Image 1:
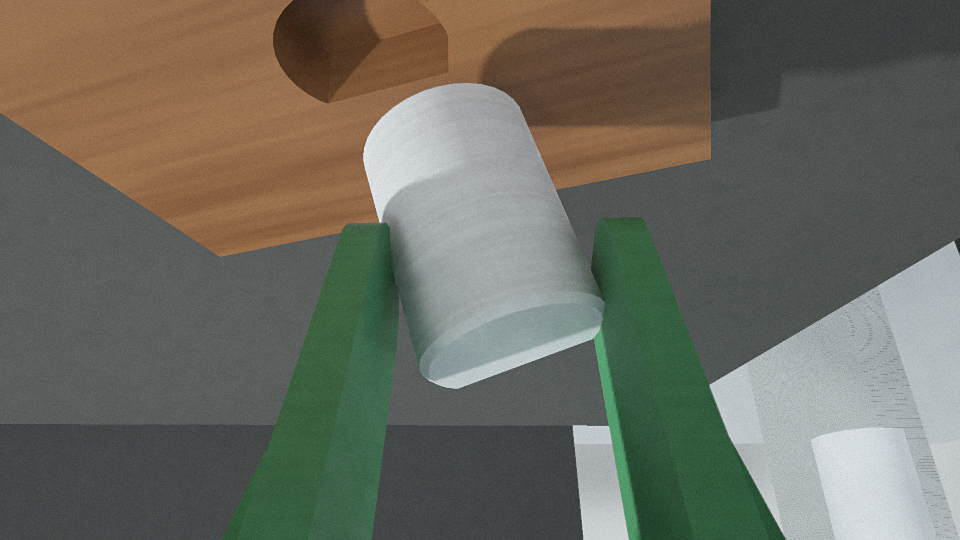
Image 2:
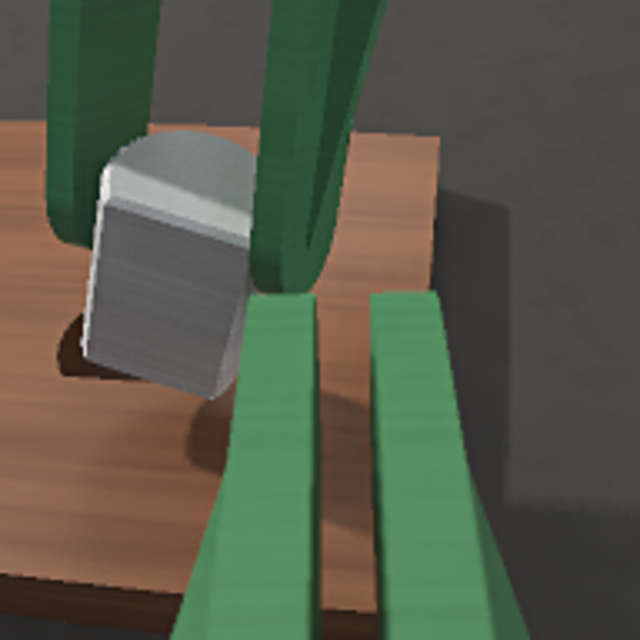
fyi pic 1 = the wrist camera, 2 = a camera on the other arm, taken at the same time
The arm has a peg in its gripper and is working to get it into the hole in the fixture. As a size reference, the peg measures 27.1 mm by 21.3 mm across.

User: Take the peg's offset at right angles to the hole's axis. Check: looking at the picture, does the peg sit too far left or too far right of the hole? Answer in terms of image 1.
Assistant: Too far right
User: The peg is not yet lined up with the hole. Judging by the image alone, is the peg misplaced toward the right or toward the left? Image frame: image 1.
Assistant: Toward the right
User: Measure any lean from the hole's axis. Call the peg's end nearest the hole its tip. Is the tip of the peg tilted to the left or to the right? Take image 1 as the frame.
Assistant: The tip is tilted to the left.
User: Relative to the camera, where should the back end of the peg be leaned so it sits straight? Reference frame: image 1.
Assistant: Away from the camera
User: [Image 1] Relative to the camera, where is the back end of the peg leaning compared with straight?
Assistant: Toward the camera
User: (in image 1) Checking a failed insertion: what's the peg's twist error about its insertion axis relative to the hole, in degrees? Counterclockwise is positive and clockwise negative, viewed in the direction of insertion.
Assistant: -5°
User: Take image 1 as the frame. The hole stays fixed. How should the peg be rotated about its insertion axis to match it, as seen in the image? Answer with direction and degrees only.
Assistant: counterclockwise 5 degrees
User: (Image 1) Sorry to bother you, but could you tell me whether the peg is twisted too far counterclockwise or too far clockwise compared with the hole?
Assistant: Clockwise
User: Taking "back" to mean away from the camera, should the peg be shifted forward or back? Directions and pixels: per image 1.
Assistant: forward
